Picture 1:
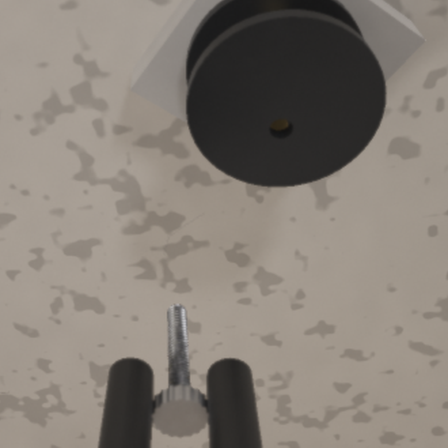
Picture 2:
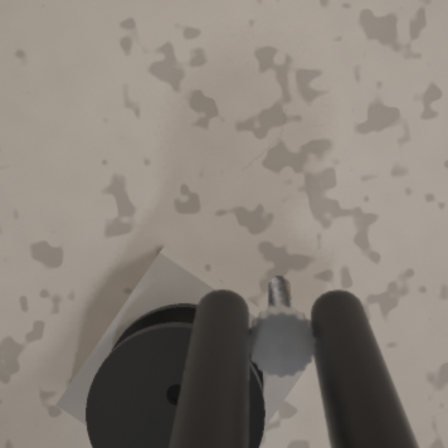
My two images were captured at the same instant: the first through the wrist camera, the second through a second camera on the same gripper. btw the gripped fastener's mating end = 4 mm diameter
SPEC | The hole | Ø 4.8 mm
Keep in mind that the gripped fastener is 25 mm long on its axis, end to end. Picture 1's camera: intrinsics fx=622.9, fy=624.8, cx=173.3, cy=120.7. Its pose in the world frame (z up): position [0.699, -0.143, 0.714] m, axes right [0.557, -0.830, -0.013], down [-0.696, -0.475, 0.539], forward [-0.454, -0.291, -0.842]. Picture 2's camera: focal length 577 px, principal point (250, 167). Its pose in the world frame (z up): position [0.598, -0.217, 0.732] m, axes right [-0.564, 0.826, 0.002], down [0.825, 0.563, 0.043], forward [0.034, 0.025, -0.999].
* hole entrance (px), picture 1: (281, 128)
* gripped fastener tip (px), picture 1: (176, 310)
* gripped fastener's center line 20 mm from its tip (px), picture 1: (179, 395)
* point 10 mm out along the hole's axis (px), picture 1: (288, 157)
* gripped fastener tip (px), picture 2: (279, 285)
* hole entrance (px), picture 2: (177, 394)
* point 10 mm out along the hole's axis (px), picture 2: (171, 416)
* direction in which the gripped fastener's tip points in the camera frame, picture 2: [0.03, -0.14, 0.99]
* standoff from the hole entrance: 21 mm
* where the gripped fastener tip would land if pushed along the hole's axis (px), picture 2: (274, 261)
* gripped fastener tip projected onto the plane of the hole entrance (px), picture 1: (177, 236)
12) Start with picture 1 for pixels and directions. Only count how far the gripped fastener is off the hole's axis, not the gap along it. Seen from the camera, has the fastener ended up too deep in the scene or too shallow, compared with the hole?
Too deep
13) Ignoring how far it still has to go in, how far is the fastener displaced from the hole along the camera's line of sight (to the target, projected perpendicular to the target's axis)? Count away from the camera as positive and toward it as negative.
+27 mm
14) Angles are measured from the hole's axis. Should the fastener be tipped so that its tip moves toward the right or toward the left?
Its tip should move toward the right.
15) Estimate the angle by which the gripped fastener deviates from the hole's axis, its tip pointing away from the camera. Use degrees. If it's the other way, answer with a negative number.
5
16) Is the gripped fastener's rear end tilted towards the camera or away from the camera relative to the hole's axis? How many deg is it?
towards, 5°
